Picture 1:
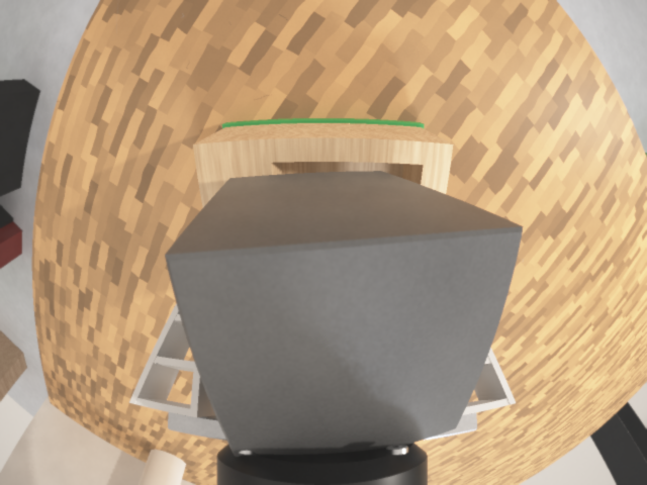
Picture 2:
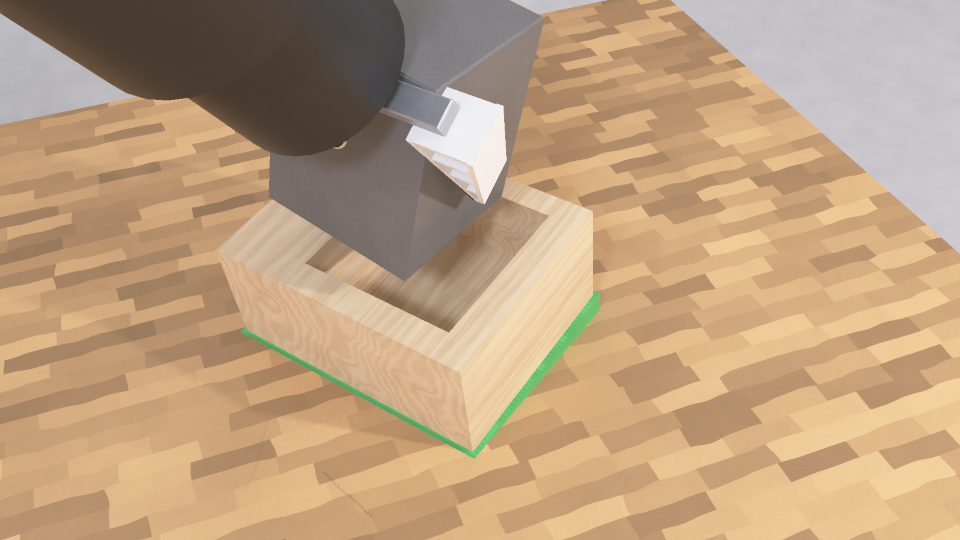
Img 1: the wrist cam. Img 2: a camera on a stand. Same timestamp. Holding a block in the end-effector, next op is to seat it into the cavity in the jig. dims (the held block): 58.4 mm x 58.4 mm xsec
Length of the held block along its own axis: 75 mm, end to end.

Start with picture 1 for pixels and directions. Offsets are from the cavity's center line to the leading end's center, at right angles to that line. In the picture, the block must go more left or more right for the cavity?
More right

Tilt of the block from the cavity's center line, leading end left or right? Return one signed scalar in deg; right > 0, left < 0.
-10.7

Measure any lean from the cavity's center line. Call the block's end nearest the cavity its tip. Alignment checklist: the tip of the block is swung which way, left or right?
left

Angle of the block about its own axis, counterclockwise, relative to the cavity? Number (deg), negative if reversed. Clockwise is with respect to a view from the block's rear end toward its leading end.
0.0

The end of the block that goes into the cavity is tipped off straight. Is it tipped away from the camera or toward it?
away

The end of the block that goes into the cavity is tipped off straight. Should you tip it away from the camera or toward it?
toward
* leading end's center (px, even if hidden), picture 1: (309, 245)
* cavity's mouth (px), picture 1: (346, 230)
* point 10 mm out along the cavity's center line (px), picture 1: (347, 241)
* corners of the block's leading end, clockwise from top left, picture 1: (232, 179), (378, 172), (373, 297), (248, 310)
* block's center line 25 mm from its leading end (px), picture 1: (320, 271)
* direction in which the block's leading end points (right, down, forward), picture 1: [-0.18, -0.34, 0.92]
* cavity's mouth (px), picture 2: (428, 239)
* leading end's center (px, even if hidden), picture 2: (388, 198)
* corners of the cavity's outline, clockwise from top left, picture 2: (305, 263), (410, 160), (549, 215), (448, 332)
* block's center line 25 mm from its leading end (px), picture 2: (396, 142)
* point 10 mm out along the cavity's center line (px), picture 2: (424, 219)
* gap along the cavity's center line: 12.7 mm
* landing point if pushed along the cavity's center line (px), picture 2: (393, 223)
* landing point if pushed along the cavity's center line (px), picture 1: (311, 230)

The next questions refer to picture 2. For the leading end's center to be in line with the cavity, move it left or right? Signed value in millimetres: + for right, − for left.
11.1

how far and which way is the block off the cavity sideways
11.1 mm left
